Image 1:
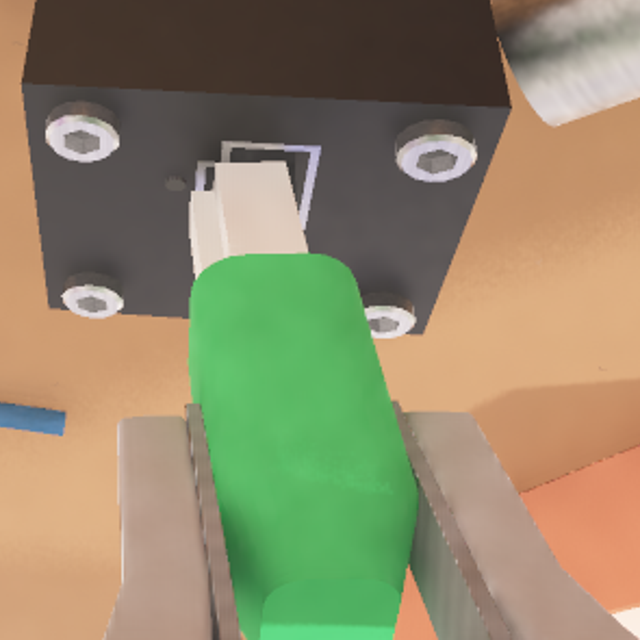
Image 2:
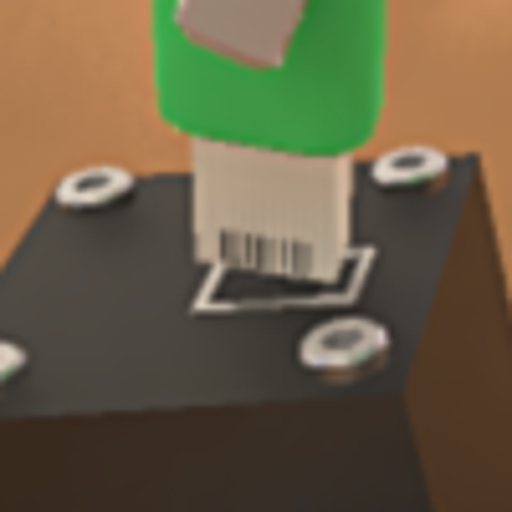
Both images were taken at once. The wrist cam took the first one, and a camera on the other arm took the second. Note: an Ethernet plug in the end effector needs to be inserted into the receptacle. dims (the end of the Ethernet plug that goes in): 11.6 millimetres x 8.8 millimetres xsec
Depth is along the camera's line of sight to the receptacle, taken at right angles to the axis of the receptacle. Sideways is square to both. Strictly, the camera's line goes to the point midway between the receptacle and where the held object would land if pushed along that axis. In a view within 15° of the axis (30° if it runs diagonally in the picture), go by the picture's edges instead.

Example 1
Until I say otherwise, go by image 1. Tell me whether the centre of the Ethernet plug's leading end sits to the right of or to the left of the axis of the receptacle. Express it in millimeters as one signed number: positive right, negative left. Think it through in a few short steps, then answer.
Tip at (246, 207), receptacle at (265, 187)
Gap along the axis ≈ 2.0 mm
Pushed straight in, it lands at (246, 191)
Its miss has a component of 18.7 px left
Scale that way ≈ 10.37 px/mm
Offset = 18.7 / 10.37 = 1.8 mm
So: -1.8

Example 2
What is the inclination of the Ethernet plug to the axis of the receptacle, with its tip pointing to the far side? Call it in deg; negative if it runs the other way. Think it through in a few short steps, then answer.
If it were straight, the Ethernet plug would be seen about 56° from end-on
It's seen about 41° from end-on
Its tail end leans 56 - 41 = 15° to the near side, so its tip points to the far side
So: 15

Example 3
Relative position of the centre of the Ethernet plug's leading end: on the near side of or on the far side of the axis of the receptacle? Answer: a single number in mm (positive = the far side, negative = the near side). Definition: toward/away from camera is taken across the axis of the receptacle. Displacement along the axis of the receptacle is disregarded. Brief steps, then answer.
Image 1: tip at (246, 207), receptacle at (265, 187)
Image 2: tip at (274, 251), receptacle at (285, 279)
Let g be the gap along the axis, d the offset away from image 1's camera, and s the offset to the right in image 1
s ≈ -1.8 mm
In image 1 it looks 2.0 mm out along the axis: 0.82 g + 0.58 d + 0.01 s = 2.0
In image 2 it looks -0.2 mm across the axis (right is positive): -0.96 d - 0.26 s = -0.2
Solving: g = 2.0 mm, d = 0.7 mm
So: 0.7

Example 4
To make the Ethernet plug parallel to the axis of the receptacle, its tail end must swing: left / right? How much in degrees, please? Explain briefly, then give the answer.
Tip at (246, 207)
30 mm back along its center line: (298, 474)
If it were straight, that would be at (247, 525)
The difference has a component of 50.9 px right
At about 13.28 px/mm, that's 50.9 / 13.28 = 3.8 mm
Its tail end leans asin(3.8 / 30) = 7° that way, so its tip points left
So: 7° left

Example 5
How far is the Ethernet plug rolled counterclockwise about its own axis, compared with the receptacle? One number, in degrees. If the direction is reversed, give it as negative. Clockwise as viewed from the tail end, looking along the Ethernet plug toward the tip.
0

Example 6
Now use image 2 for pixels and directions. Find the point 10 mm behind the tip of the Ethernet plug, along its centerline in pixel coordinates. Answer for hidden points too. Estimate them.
(273, 156)

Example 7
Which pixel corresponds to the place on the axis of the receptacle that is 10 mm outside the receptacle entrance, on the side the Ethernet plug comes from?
(255, 177)

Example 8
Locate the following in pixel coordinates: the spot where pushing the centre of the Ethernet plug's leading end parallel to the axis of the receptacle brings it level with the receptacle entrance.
(279, 270)

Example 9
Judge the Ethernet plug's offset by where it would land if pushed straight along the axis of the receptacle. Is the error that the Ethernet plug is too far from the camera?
Yes

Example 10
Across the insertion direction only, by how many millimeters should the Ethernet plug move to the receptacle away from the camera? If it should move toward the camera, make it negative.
-1.9 mm
